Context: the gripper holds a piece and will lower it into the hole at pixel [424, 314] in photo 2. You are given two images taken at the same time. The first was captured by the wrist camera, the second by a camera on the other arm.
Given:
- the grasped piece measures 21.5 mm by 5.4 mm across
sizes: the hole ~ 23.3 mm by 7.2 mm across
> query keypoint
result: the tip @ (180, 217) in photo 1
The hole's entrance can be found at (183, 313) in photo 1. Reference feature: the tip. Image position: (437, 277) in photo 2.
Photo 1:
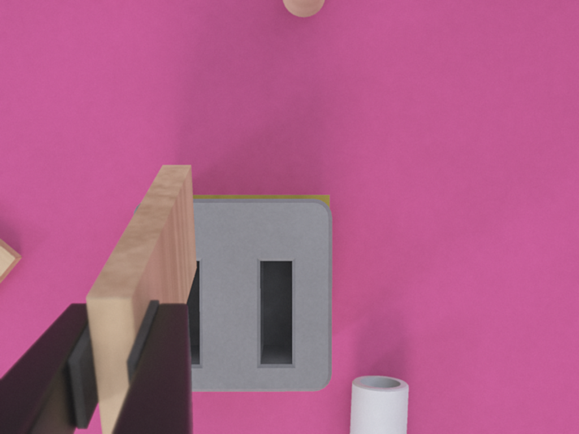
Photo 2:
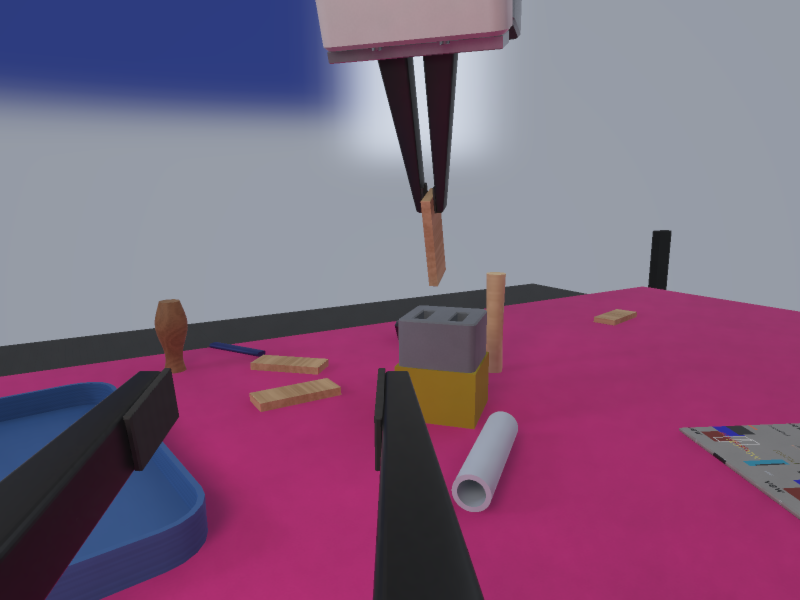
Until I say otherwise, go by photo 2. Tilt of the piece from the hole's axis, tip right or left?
right
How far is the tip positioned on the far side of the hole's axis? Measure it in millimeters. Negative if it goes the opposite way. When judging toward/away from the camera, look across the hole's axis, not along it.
20.5
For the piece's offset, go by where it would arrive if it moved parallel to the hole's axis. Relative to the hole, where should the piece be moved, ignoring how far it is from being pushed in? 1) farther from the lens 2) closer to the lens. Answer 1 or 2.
2
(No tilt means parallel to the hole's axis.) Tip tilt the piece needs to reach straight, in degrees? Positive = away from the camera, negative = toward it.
-19°
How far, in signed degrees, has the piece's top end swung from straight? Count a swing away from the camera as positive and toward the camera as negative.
-19°
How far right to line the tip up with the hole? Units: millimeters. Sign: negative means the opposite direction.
-7.8
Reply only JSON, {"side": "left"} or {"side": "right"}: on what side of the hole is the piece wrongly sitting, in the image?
{"side": "right"}
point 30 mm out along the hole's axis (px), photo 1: (158, 340)
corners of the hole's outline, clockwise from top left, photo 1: (166, 261), (199, 261), (199, 365), (167, 365)
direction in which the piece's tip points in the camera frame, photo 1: [0.00, -0.36, 0.93]
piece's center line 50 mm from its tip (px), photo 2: (430, 200)
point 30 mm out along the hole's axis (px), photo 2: (424, 263)
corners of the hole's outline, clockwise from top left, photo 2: (412, 318), (423, 309), (435, 310), (425, 318)
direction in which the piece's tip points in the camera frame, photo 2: [0.11, 0.86, 0.50]
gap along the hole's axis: 18.4 mm
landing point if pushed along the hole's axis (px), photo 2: (437, 307)
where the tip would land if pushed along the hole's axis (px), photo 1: (193, 215)
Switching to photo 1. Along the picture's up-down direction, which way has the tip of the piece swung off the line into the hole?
Upward
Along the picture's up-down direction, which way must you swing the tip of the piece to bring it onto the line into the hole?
Downward
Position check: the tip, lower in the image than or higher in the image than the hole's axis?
higher
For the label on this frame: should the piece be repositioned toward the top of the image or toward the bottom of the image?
Bottom
